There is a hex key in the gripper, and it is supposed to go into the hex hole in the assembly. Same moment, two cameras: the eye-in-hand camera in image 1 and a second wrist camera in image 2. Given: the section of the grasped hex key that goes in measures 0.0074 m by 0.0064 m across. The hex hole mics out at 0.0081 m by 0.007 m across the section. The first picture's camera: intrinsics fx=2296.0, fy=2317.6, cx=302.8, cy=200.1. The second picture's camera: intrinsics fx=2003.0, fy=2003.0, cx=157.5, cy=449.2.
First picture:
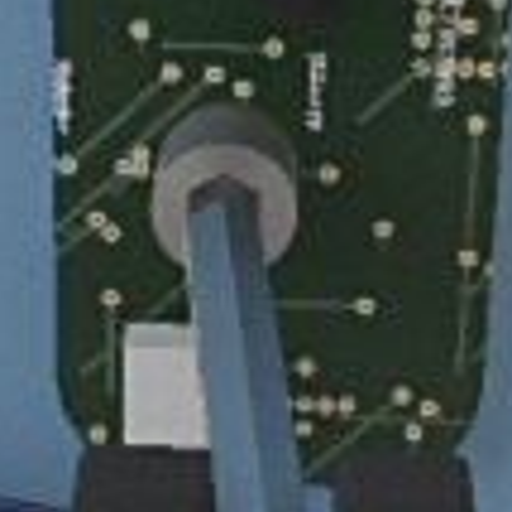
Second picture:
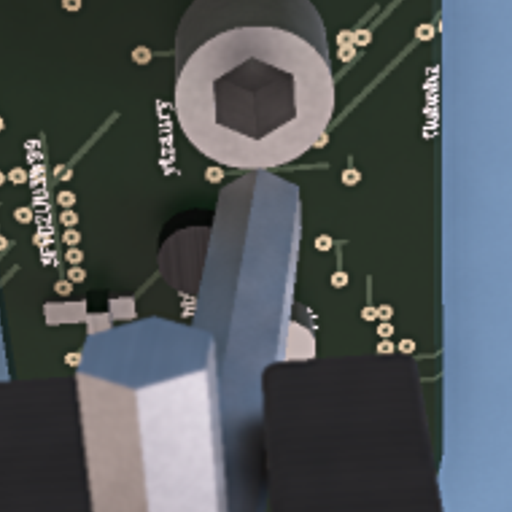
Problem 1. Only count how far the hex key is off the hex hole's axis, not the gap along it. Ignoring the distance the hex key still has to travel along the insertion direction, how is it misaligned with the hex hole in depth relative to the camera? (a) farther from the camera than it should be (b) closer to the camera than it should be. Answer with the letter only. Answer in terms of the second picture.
a

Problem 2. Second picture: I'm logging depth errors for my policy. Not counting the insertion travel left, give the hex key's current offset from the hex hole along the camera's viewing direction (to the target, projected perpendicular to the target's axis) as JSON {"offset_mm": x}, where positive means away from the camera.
{"offset_mm": 3.4}

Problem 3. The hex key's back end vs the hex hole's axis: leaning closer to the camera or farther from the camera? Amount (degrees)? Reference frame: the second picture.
5.5 degrees closer

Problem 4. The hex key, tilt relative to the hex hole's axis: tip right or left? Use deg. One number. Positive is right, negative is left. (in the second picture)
6.1

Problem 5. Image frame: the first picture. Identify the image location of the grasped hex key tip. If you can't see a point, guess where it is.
(221, 232)

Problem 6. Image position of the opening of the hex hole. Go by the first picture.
(224, 211)

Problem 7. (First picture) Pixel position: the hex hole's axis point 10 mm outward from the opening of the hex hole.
(220, 257)

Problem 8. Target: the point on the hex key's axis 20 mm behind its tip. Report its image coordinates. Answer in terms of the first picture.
(237, 357)

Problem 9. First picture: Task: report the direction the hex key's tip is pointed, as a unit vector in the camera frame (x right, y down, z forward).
[-0.10, -0.49, 0.87]

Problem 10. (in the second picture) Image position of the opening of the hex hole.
(254, 99)

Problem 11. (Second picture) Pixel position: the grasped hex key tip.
(261, 206)

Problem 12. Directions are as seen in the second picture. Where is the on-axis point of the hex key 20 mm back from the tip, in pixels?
(241, 323)

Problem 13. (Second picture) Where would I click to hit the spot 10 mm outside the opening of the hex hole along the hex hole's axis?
(259, 156)

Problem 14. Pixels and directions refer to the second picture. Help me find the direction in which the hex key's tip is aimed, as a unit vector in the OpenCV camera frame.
[0.12, -0.54, 0.84]

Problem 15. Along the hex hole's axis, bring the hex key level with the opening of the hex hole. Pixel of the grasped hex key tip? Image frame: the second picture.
(255, 134)

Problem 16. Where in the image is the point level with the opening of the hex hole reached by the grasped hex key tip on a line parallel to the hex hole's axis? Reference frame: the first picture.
(226, 178)
